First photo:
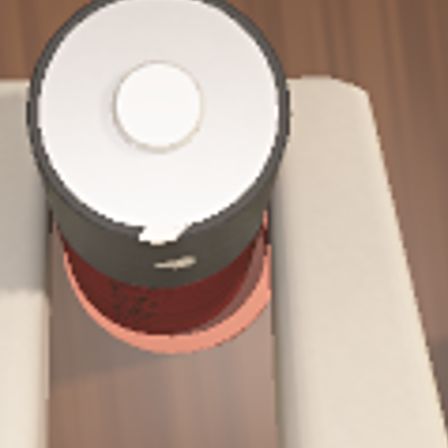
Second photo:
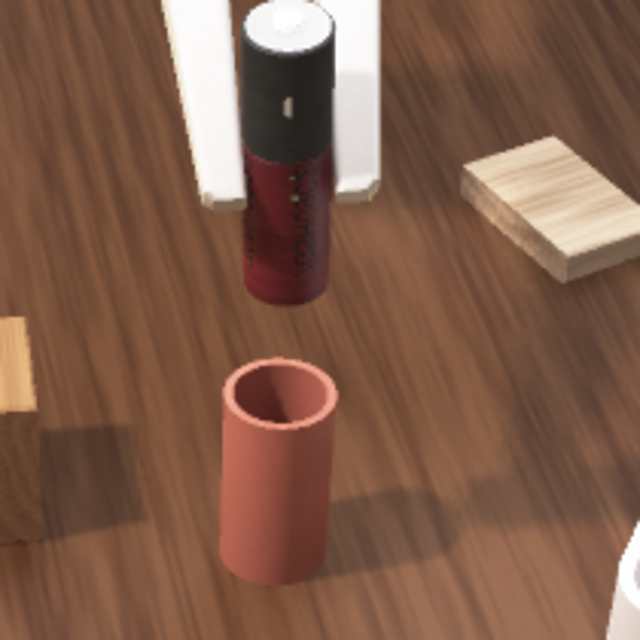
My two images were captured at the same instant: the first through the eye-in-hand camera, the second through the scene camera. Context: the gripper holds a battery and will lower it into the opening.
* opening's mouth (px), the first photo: (173, 242)
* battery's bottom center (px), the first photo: (159, 243)
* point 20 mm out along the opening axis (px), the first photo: (164, 230)
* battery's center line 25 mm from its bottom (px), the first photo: (159, 188)
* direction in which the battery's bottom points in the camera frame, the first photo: [0.02, 0.17, 0.99]
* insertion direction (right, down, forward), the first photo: [0.07, 0.07, 1.00]
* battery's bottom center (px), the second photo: (286, 279)
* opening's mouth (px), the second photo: (280, 393)
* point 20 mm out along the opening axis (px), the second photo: (284, 297)
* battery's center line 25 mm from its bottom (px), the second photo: (287, 158)
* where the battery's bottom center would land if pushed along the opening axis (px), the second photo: (281, 389)
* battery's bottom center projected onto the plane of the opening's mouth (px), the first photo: (171, 255)
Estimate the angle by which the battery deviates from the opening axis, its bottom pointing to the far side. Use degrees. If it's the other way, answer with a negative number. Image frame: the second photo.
6
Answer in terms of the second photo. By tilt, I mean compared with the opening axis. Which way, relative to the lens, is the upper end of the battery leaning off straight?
Toward the lens
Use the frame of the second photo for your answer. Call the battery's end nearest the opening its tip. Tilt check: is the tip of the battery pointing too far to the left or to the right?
right
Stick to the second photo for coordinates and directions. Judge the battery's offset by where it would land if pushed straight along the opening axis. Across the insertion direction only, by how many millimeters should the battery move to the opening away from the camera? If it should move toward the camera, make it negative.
-1.2 mm
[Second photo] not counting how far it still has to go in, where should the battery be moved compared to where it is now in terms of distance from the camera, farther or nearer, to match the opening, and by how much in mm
nearer, 1.2 mm
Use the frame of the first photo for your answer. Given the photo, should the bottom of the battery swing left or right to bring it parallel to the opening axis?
right
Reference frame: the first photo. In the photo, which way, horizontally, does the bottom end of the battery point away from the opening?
Left
